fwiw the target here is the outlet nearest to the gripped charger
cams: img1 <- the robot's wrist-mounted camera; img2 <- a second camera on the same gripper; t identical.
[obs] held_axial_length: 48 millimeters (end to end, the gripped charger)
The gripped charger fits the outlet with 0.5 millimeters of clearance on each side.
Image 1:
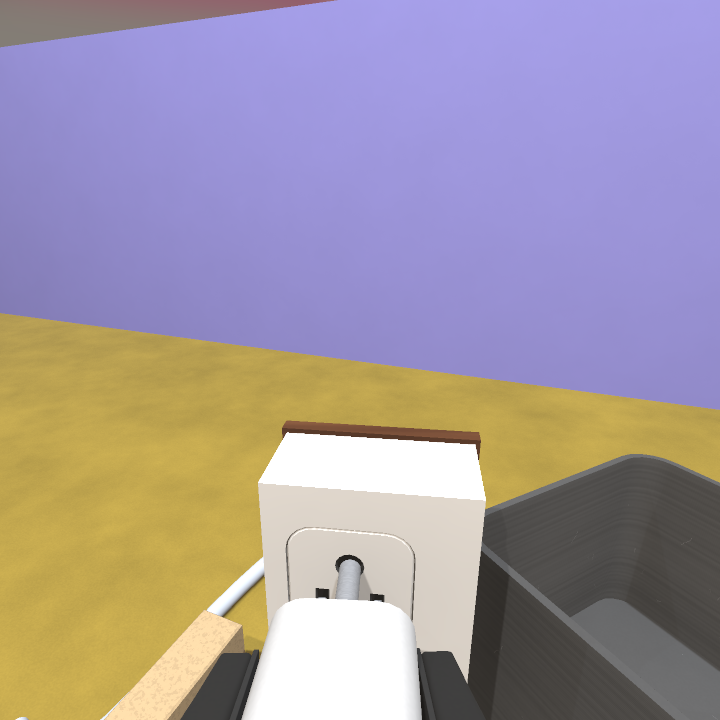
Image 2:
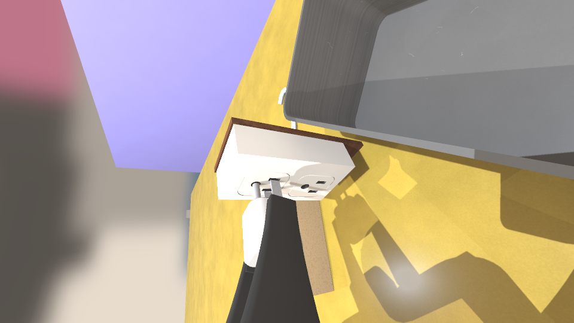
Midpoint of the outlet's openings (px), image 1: (349, 587)
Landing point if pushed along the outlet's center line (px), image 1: (350, 587)
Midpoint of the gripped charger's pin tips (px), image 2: (264, 185)
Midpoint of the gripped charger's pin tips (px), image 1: (350, 590)
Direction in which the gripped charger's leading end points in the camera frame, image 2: [-0.19, -0.72, 0.67]
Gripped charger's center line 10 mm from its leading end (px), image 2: (265, 197)

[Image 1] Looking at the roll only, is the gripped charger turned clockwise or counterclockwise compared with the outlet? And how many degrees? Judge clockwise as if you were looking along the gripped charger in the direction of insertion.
0 degrees
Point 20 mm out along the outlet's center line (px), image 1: (334, 666)
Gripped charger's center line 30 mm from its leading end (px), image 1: (337, 712)
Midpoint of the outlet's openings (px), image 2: (263, 184)
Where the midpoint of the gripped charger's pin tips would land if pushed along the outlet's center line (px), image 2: (263, 184)

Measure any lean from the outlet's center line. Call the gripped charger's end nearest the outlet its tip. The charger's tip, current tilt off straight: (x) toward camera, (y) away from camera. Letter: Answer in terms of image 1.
y

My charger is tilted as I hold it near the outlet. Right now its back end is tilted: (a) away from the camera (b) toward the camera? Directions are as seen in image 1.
b

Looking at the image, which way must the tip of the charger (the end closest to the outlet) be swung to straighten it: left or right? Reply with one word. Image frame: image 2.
left

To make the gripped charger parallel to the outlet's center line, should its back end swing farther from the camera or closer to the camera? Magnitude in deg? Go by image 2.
Farther, 6 degrees

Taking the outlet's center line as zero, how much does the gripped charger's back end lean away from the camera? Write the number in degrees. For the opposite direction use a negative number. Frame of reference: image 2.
-6
